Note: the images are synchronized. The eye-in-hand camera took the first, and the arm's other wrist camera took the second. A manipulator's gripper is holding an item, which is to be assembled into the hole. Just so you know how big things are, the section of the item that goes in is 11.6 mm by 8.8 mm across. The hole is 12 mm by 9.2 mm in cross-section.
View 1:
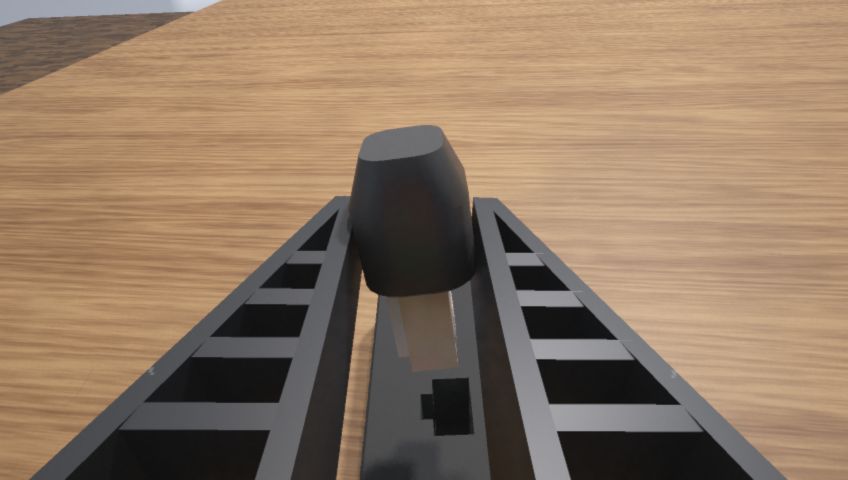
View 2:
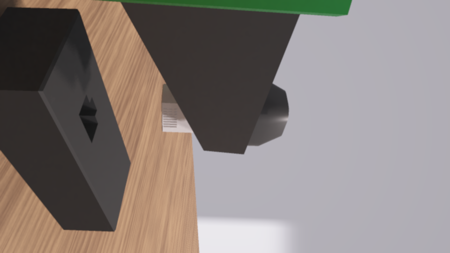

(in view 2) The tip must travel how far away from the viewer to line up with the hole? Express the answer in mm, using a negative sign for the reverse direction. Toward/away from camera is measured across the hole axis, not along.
0.8
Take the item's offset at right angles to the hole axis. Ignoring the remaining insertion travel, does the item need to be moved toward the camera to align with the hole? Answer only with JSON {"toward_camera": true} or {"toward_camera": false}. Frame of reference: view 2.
{"toward_camera": false}
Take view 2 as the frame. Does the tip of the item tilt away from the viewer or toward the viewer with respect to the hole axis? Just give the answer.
toward
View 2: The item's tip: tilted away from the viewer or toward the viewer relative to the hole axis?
toward
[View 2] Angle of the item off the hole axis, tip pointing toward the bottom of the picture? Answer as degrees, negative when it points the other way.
-1
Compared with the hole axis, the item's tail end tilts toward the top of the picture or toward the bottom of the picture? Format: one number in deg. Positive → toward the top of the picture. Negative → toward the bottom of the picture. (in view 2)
-1
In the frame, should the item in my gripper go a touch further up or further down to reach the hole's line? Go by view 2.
down
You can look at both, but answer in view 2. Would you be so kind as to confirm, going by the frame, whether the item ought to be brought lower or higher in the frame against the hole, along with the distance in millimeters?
Lower, 3.6 mm
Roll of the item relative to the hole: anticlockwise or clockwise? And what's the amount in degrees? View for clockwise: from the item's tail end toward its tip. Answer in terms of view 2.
0°
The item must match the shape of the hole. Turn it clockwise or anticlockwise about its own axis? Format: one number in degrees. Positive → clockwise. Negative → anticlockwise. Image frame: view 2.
0
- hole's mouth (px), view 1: (452, 405)
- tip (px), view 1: (435, 343)
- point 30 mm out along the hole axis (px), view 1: (446, 278)
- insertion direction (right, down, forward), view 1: [0.06, 0.81, 0.58]
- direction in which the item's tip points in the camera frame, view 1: [0.14, 0.86, 0.49]
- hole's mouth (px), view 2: (89, 119)
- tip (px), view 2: (162, 108)
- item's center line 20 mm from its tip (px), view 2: (237, 111)
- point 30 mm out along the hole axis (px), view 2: (201, 123)
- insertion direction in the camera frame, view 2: [-1.00, -0.03, 0.02]
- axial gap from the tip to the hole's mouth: 19.6 mm
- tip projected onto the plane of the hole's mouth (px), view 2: (88, 105)
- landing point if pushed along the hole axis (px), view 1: (440, 420)
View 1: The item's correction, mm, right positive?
2.2 mm
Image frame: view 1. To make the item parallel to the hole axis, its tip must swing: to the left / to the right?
left
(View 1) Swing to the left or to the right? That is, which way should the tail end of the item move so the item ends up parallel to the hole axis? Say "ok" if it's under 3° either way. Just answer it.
right
